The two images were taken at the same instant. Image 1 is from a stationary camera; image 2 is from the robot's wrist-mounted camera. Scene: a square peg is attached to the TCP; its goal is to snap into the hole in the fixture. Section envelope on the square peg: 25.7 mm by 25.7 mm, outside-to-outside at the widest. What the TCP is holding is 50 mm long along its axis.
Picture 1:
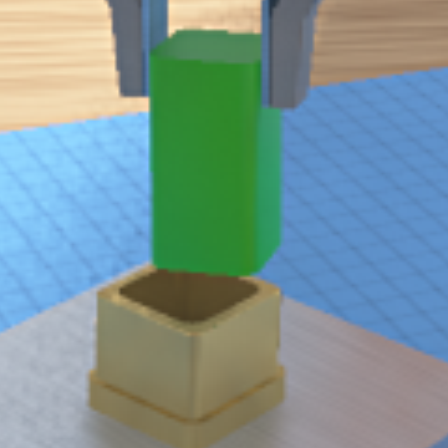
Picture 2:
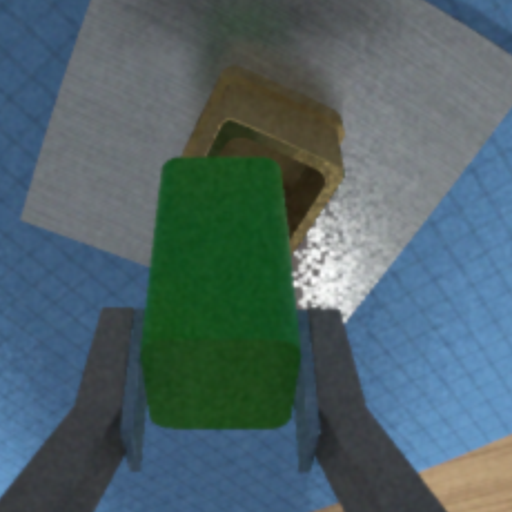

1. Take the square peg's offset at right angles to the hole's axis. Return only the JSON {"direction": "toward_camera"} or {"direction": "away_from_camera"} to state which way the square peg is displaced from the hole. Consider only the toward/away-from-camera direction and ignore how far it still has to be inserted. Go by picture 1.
{"direction": "toward_camera"}
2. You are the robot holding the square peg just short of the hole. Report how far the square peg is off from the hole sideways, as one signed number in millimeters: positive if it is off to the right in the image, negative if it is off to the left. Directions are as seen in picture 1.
+6 mm
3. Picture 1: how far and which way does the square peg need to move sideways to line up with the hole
6 mm left
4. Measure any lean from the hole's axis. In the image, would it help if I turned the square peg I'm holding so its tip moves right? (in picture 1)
No
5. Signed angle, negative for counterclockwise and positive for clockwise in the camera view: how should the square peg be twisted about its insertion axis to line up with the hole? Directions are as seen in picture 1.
24°
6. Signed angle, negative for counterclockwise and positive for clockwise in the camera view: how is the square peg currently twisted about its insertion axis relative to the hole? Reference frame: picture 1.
-24°
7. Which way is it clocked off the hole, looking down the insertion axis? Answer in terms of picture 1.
Counterclockwise
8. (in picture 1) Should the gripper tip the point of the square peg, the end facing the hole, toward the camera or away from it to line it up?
Away from it
